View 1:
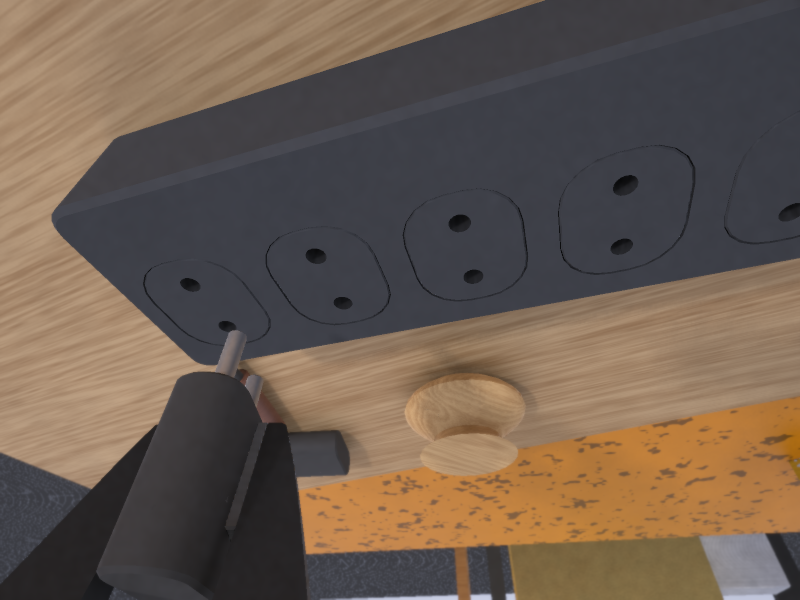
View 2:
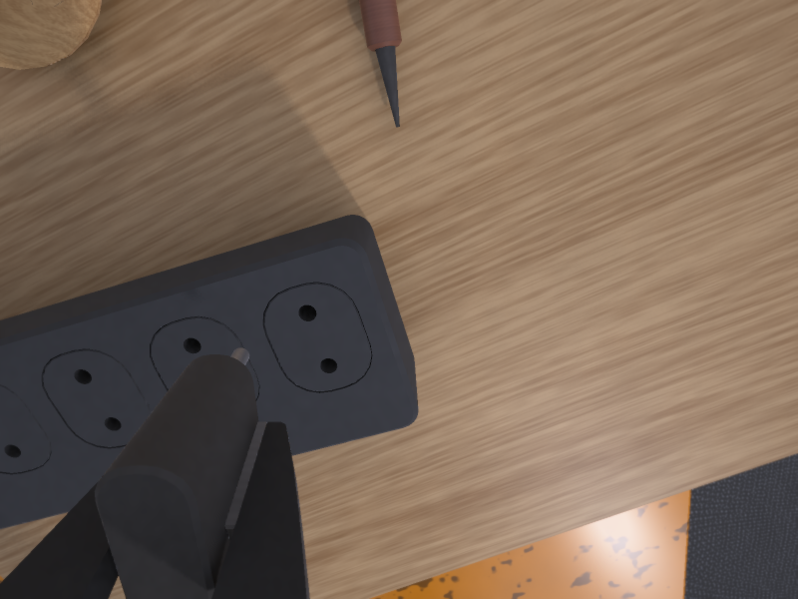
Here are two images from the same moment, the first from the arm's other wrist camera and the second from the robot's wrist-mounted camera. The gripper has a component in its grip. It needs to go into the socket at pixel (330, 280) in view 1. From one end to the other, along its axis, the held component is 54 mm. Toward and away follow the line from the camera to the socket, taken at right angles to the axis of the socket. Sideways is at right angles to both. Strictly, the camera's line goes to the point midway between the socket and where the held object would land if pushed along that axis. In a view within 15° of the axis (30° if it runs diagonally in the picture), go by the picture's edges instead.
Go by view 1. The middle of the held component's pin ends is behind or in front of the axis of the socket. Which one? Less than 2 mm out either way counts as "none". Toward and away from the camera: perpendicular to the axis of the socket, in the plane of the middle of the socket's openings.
Behind
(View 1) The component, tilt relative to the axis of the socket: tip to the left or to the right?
Right
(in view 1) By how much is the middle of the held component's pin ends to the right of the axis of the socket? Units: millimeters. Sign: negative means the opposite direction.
-16.8
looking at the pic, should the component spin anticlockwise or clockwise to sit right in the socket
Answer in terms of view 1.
anticlockwise
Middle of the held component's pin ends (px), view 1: (247, 357)
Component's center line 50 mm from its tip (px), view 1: (179, 576)
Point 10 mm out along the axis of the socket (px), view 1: (326, 307)
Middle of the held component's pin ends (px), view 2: (246, 385)
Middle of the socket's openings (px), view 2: (205, 371)
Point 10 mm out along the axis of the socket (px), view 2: (192, 388)
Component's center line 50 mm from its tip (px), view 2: (167, 542)
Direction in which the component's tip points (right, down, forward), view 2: [-0.03, -0.37, 0.93]
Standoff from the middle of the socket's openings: 20.5 mm
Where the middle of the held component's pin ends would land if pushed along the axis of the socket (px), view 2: (265, 349)
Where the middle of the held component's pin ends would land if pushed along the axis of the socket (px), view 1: (263, 299)
